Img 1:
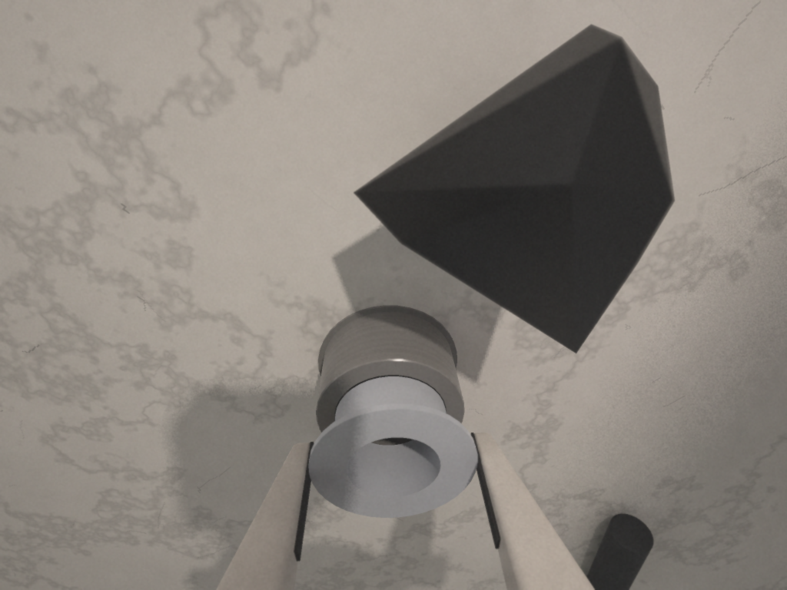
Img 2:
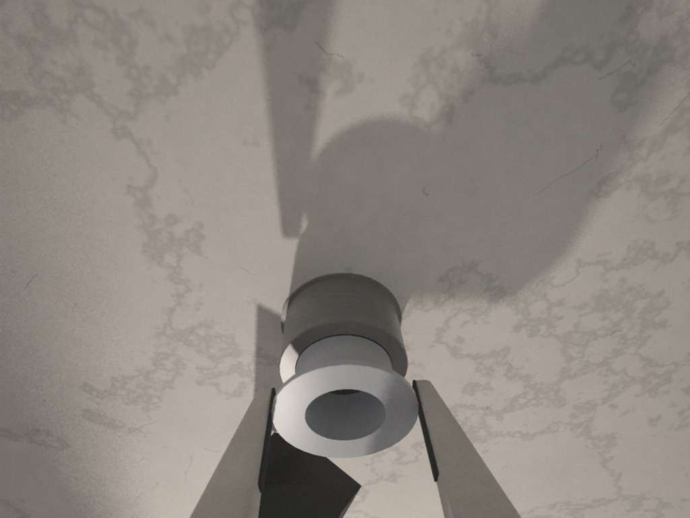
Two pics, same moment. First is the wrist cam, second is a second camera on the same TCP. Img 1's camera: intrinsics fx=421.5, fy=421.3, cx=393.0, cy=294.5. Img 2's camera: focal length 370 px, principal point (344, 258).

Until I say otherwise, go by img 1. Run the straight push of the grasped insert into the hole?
Yes. It's lined up and straight, so slide it straight in.
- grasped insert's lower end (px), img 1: (390, 417)
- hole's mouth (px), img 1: (390, 417)
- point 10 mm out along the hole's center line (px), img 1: (391, 441)
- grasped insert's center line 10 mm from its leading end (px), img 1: (392, 442)
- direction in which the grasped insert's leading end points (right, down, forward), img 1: [-0.05, -0.52, 0.85]
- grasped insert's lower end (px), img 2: (343, 371)
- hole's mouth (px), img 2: (343, 370)
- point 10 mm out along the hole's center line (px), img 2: (345, 392)
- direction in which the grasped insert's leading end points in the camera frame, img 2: [-0.03, -0.52, 0.85]
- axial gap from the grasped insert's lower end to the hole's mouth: 0 mm
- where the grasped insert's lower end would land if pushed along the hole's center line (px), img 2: (343, 370)
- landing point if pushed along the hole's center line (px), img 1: (390, 416)
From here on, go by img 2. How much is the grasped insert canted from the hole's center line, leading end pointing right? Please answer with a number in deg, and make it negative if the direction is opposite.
1
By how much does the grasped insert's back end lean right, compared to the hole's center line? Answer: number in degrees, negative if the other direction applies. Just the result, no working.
-1
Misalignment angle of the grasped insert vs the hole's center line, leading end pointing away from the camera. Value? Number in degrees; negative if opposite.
0
